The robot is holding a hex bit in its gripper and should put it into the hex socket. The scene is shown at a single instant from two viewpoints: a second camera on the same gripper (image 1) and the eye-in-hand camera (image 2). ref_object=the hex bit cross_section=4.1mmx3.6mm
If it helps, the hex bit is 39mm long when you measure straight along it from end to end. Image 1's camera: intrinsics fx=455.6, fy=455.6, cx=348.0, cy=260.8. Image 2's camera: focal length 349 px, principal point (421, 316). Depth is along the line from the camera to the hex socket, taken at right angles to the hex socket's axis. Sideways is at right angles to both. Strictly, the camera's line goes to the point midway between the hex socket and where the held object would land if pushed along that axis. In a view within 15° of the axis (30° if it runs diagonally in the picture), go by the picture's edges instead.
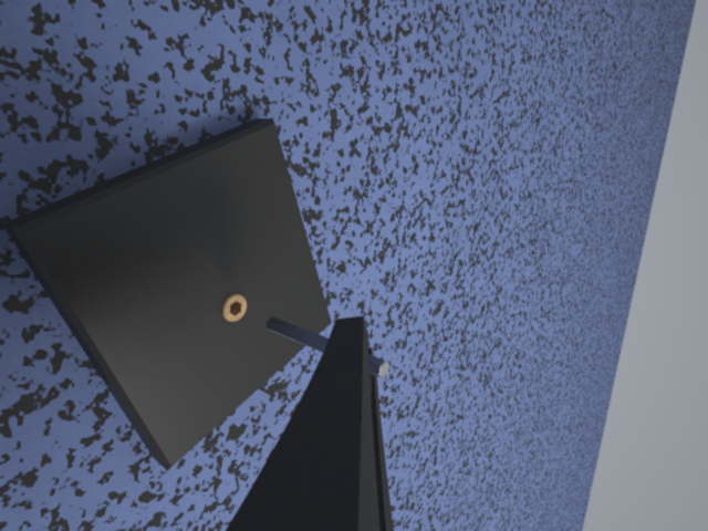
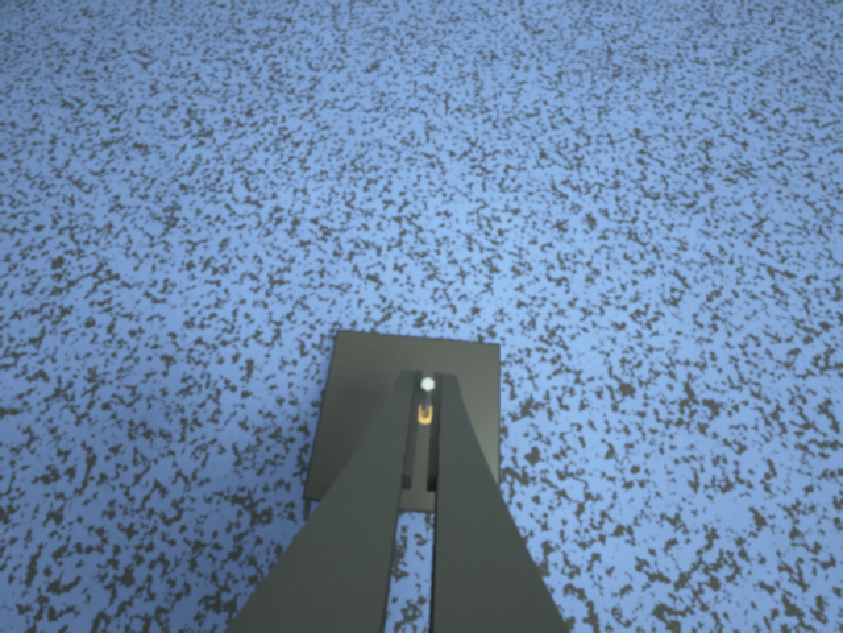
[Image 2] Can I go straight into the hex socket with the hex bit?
Yes. It's lined up and straight, so slide it straight in.
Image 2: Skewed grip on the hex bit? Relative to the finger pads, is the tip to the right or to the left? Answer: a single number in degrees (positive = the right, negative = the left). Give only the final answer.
0
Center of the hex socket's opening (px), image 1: (236, 308)
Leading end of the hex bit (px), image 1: (271, 323)
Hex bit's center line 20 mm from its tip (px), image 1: (323, 344)
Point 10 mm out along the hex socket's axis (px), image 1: (257, 316)
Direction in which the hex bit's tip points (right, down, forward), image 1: [-0.76, -0.18, 0.63]
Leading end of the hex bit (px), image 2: (425, 407)
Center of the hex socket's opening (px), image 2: (424, 413)
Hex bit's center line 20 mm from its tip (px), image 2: (426, 397)
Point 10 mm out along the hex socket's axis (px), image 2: (425, 409)
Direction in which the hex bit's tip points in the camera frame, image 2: [-0.01, 0.41, 0.91]
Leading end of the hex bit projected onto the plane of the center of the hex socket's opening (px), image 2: (425, 413)
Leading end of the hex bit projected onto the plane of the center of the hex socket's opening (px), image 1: (235, 308)
